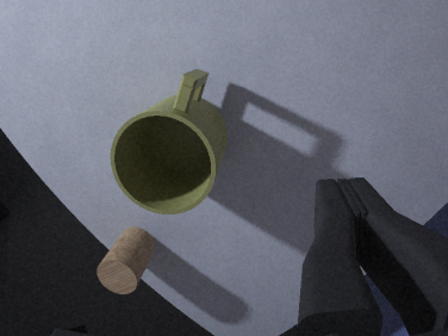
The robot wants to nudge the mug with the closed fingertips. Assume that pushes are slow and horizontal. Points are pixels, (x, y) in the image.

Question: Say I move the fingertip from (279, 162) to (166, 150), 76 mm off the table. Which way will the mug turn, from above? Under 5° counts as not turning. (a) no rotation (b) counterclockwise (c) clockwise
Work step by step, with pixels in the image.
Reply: In the image, it goes mostly left.
The center of mass is at (178, 140). Projected to the push's height, it's at (168, 151).
The push's line passes through the center of mass.
Pushing left, through the center of mass, slides it with almost no turn.
Answer: a
